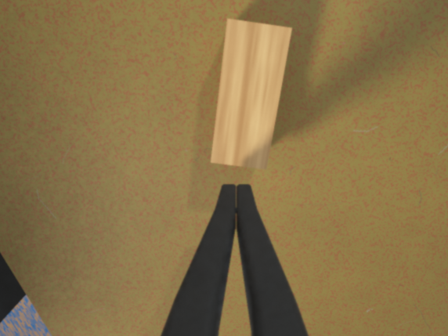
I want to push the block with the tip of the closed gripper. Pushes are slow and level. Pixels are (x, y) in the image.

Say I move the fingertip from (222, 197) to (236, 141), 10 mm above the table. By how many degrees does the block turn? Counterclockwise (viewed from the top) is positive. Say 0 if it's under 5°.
0

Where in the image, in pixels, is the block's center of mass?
(247, 96)

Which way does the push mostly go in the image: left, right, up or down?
up
